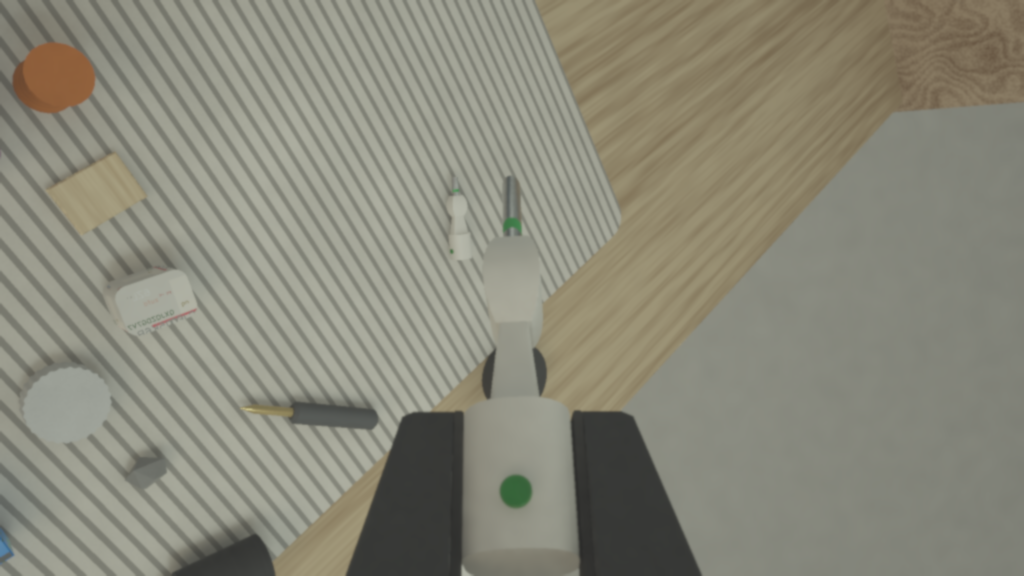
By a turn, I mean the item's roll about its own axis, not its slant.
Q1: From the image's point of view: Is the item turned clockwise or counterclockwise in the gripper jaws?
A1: Counterclockwise
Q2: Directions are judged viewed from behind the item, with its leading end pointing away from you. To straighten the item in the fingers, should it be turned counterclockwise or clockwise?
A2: Clockwise
